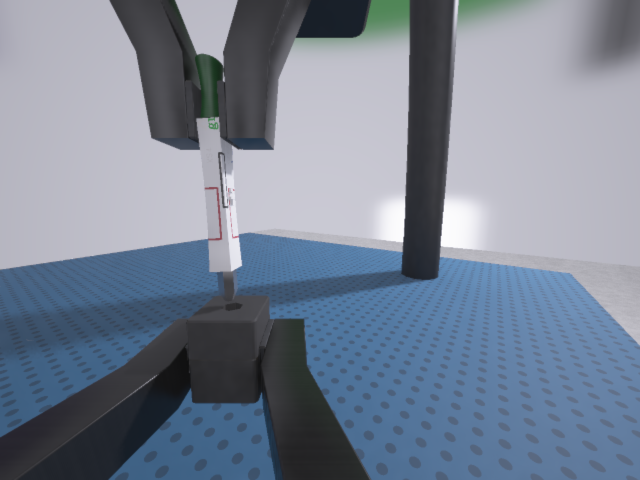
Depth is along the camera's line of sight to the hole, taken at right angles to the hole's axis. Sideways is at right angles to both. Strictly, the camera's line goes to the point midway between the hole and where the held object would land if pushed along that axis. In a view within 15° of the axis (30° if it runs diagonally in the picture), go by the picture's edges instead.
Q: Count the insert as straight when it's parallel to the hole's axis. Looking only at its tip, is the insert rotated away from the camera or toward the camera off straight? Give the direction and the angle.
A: Toward the camera, 3°
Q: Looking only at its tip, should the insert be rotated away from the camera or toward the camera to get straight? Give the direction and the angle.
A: Away from the camera, 3°
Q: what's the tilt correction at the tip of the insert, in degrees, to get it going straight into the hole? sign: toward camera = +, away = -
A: -3°
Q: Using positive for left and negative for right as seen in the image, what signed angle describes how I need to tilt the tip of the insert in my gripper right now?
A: 2°
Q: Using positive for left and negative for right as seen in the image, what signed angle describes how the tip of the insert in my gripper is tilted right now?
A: -2°
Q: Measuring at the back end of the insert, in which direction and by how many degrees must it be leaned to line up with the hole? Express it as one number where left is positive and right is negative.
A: -2°
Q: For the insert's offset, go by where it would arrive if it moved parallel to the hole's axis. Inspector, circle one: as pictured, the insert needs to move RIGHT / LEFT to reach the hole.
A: Right
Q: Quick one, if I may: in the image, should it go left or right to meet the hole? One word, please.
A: right
